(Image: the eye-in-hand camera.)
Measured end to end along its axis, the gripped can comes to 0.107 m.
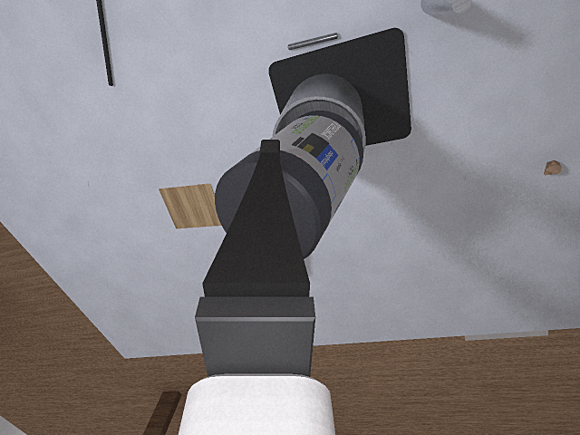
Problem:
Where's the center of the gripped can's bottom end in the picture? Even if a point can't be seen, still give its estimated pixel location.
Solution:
[322, 151]
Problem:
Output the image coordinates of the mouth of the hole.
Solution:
[317, 144]
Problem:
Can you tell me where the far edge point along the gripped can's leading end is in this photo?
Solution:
[316, 184]
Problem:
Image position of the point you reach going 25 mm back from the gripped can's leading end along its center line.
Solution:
[312, 163]
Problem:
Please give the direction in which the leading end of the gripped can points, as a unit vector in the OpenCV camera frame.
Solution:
[0.41, -0.50, 0.76]
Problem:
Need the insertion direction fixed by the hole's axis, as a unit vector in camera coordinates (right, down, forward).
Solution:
[0.17, -0.55, 0.82]
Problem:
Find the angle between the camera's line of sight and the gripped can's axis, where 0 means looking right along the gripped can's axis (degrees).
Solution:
27.2°
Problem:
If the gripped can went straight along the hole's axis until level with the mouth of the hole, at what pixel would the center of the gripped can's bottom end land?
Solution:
[323, 147]
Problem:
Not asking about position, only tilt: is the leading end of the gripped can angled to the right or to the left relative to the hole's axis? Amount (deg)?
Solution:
Right, 14.2°
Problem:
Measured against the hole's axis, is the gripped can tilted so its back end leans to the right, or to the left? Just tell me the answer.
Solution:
Left
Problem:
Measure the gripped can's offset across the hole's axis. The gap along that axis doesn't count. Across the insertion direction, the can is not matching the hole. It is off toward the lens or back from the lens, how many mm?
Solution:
Back from the lens, 1.7 mm.
